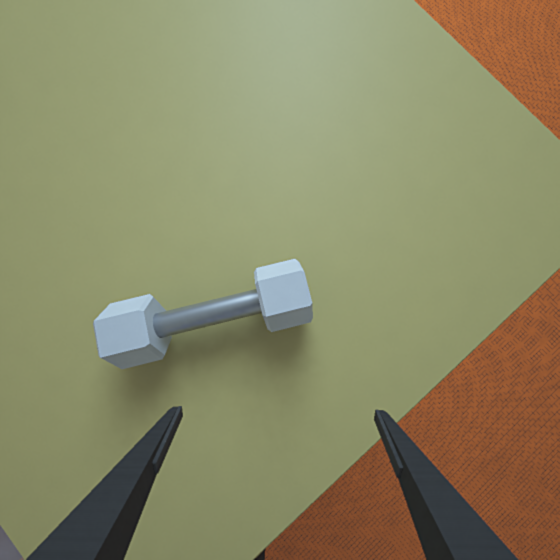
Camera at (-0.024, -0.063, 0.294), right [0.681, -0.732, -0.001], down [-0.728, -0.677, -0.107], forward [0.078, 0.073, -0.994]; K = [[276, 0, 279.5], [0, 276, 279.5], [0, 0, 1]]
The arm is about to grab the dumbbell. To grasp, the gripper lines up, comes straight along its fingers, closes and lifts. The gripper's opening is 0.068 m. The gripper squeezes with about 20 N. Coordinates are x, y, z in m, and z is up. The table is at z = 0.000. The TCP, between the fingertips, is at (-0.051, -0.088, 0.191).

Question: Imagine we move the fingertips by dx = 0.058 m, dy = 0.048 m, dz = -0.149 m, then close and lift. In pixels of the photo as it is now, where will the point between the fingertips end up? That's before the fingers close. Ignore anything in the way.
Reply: (284, 267)

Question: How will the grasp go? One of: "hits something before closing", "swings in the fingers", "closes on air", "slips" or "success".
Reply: slips
